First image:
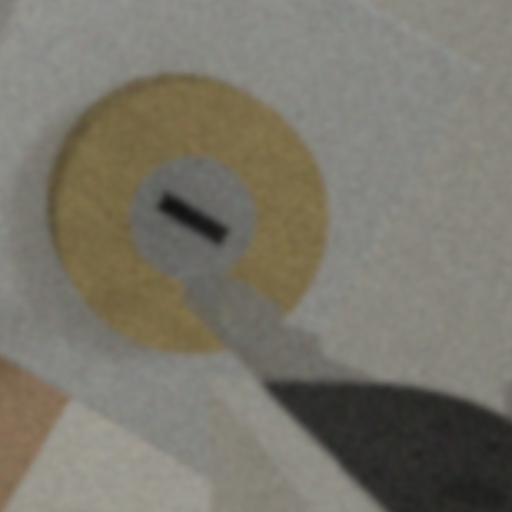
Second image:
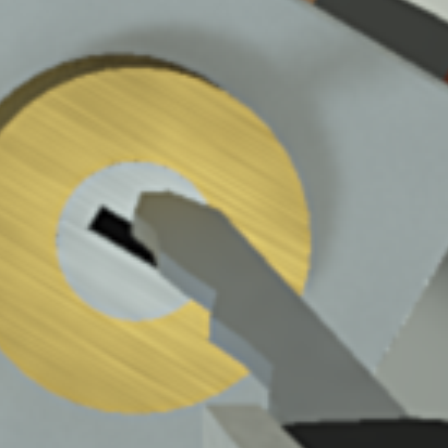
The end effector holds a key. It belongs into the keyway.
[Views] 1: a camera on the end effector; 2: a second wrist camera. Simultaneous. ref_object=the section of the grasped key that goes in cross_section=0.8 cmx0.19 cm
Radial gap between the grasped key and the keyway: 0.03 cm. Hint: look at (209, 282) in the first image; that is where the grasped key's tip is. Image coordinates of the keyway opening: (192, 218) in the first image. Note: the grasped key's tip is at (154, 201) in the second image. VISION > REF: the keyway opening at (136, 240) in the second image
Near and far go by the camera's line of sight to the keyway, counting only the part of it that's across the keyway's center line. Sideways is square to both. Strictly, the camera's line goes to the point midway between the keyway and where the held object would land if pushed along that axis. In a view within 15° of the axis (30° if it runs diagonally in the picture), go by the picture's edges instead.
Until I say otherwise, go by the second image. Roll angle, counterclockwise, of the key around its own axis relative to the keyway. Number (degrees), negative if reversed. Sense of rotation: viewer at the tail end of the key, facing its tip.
31
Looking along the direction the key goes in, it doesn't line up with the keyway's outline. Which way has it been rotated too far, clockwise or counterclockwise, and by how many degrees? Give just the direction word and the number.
counterclockwise 31
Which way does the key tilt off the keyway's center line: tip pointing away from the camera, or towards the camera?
Towards
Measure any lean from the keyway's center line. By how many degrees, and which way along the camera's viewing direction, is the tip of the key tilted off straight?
8° toward the camera
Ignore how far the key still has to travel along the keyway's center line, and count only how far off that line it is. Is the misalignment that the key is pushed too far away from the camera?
No
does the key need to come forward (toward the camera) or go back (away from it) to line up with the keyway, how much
back, 3.9 mm
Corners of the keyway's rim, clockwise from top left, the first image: (165, 189), (231, 228), (219, 247), (154, 208)
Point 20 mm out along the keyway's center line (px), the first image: (288, 313)
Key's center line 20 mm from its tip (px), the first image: (299, 364)
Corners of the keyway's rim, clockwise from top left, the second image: (101, 204), (185, 253), (171, 277), (86, 228)
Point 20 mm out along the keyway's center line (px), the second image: (248, 370)
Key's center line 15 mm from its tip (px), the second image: (252, 318)
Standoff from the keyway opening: 4.0 mm
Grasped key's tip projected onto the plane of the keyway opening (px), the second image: (135, 182)
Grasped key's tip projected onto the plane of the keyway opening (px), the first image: (193, 264)
